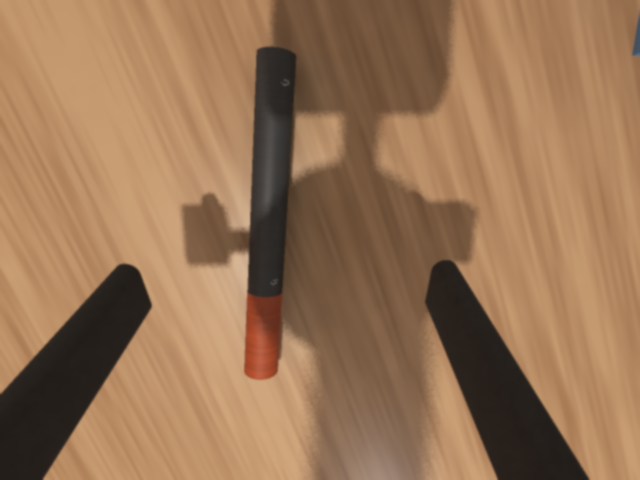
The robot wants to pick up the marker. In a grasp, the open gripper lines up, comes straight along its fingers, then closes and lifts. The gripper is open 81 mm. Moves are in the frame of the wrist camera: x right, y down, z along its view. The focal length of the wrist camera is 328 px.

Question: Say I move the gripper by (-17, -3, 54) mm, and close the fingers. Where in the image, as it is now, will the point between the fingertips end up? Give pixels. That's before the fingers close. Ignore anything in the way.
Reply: (262, 262)

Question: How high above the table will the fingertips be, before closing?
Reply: 7 mm

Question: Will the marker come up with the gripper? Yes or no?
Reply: Yes
